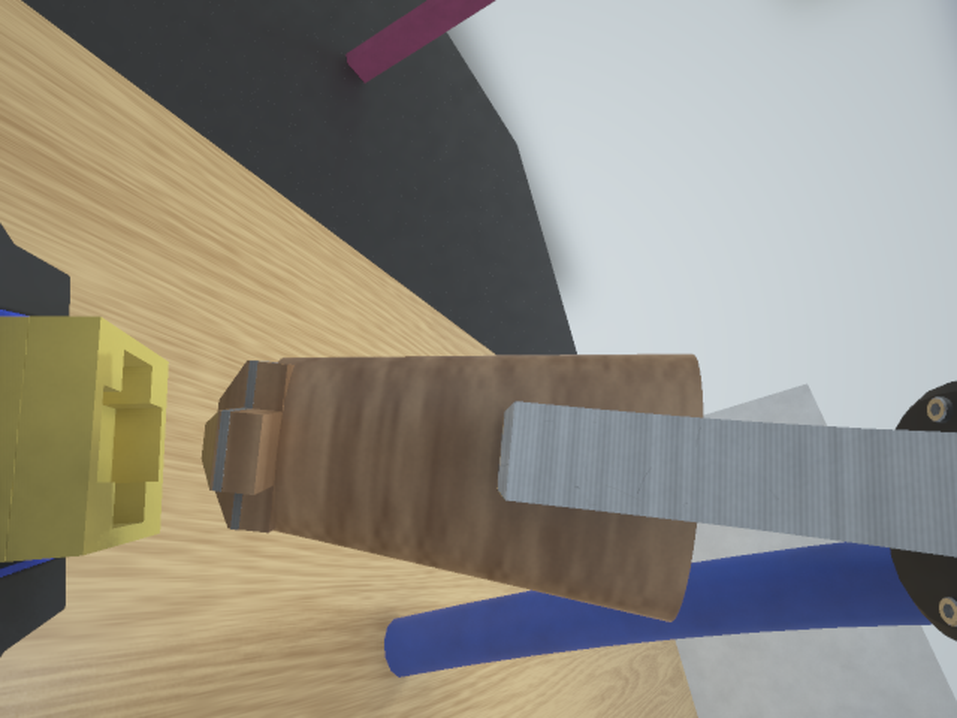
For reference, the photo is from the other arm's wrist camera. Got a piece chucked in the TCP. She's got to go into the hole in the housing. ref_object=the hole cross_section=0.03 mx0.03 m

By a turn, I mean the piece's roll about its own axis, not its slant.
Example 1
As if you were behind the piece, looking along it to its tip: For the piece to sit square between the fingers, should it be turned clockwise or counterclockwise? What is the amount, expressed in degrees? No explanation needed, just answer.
10° clockwise
